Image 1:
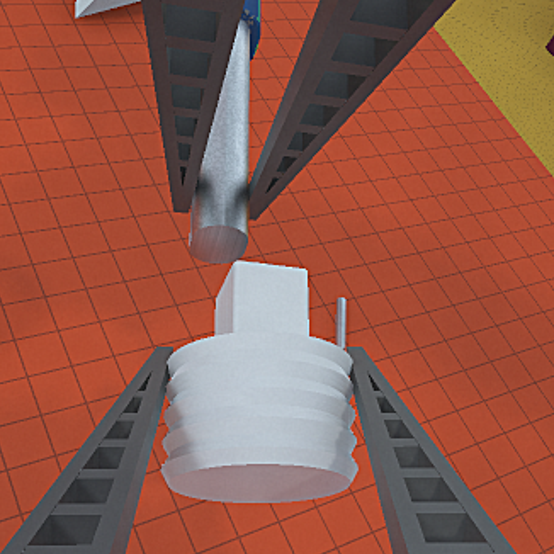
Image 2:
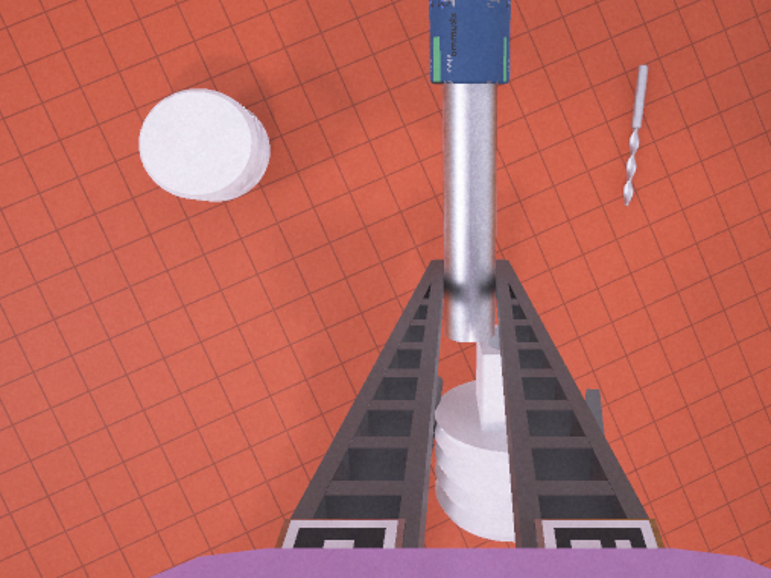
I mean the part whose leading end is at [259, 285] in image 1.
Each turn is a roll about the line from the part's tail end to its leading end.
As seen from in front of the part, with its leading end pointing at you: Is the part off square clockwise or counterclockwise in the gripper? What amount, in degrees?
Counterclockwise, 15 deg
